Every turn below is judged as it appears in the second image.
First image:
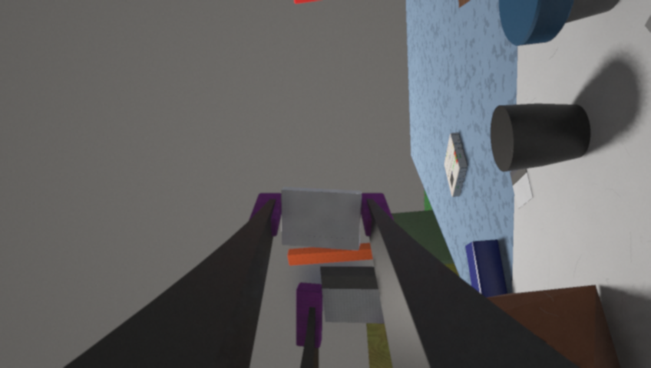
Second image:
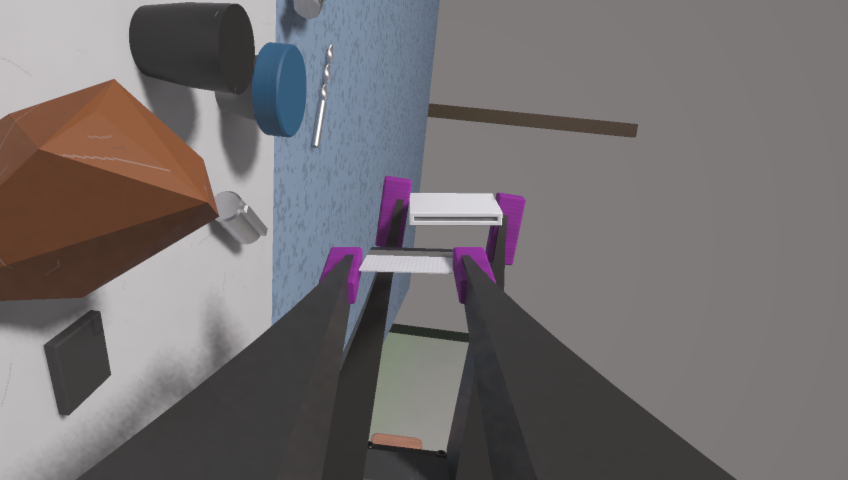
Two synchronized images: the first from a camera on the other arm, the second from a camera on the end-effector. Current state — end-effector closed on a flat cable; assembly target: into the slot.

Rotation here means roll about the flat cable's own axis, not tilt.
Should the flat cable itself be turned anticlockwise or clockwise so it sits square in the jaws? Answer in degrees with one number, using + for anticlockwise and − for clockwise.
0
